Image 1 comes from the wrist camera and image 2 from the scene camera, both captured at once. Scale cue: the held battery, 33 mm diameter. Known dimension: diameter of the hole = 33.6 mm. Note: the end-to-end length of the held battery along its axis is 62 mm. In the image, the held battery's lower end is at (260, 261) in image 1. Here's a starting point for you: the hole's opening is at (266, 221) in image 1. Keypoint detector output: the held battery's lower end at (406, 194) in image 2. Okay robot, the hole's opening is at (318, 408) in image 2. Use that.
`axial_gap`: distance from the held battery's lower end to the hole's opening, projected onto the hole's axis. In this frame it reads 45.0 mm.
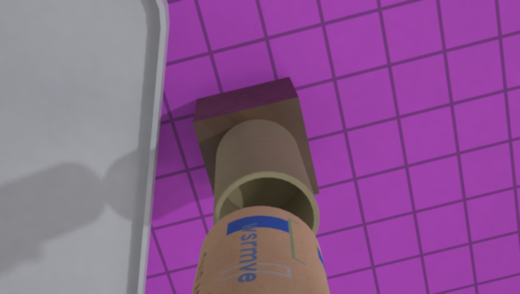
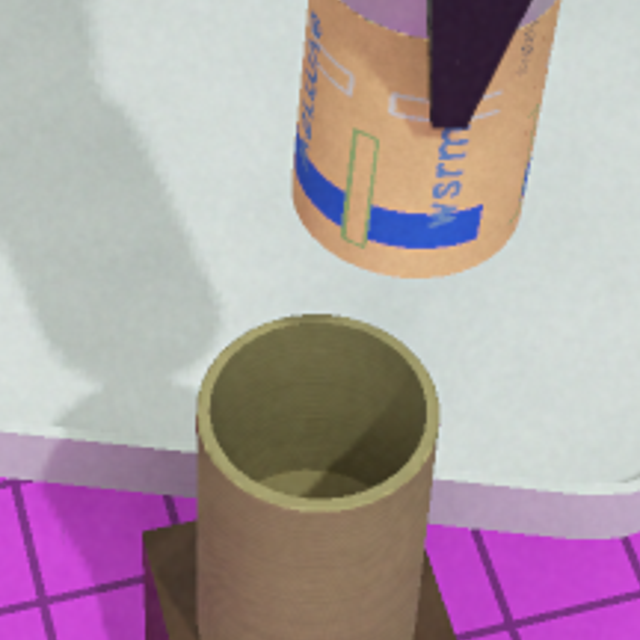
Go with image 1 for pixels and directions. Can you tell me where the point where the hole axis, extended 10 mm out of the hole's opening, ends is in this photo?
(268, 235)
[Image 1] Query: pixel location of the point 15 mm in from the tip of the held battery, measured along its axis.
(260, 291)
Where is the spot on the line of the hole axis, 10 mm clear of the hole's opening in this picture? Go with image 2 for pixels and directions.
(320, 369)
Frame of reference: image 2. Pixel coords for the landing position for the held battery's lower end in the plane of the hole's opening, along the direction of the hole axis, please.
(389, 384)
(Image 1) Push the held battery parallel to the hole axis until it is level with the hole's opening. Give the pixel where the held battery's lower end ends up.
(253, 192)
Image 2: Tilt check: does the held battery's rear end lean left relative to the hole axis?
no
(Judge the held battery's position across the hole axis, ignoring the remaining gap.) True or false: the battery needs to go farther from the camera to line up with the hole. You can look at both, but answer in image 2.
False
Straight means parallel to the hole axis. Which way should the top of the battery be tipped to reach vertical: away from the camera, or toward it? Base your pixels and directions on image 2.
toward
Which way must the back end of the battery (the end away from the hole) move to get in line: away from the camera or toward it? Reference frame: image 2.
Toward it
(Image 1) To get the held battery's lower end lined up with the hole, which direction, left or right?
right
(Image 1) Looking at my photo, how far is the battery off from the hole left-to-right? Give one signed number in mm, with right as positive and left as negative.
-3.3 mm
